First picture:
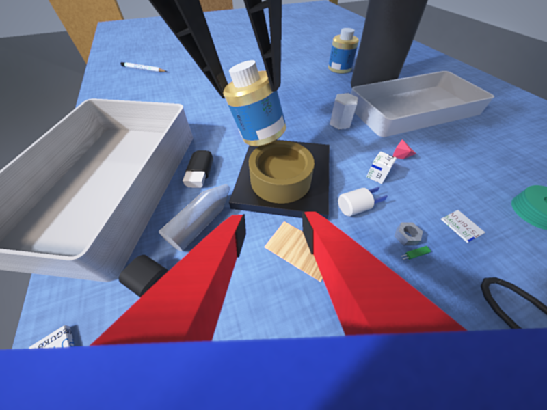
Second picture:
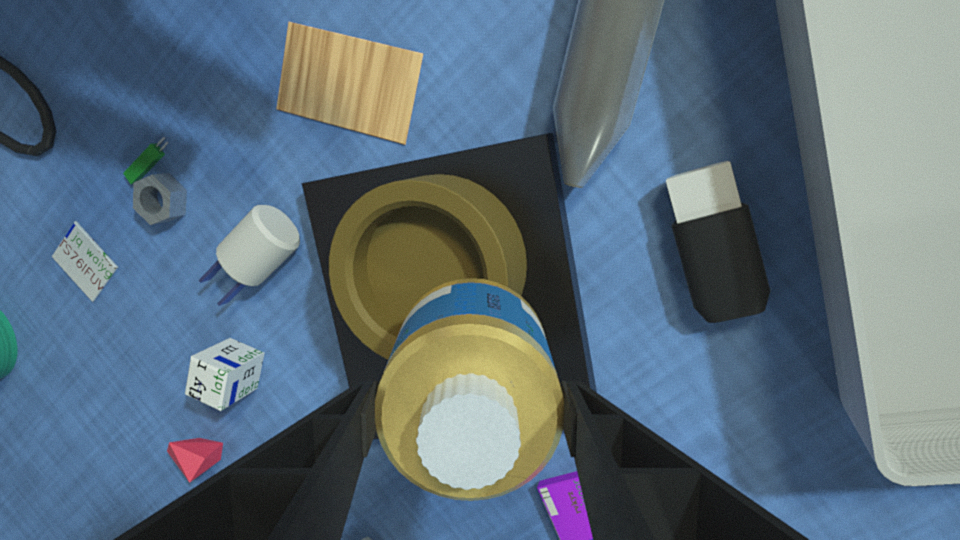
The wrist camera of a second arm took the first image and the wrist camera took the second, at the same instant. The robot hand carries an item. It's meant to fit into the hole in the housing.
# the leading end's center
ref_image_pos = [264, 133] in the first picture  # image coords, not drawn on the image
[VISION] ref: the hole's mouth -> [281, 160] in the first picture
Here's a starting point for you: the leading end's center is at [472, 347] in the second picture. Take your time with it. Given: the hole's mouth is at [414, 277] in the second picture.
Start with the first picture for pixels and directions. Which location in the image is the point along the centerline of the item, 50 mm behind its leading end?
[247, 82]
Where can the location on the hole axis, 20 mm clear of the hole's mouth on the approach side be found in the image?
[282, 143]
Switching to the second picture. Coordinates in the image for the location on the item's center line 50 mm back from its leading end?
[469, 416]
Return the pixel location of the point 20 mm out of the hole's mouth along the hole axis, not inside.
[389, 291]
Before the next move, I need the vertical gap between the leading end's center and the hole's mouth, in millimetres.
12.8 mm
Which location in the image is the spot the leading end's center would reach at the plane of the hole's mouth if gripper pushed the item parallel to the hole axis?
[483, 335]
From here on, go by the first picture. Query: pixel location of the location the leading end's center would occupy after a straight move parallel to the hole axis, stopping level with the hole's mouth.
[265, 144]
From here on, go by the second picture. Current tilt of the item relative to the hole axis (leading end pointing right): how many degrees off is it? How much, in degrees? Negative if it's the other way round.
-17
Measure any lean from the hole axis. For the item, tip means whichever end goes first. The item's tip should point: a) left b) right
b
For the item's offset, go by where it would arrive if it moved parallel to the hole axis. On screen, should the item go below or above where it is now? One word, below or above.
above
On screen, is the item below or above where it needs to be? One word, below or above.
below
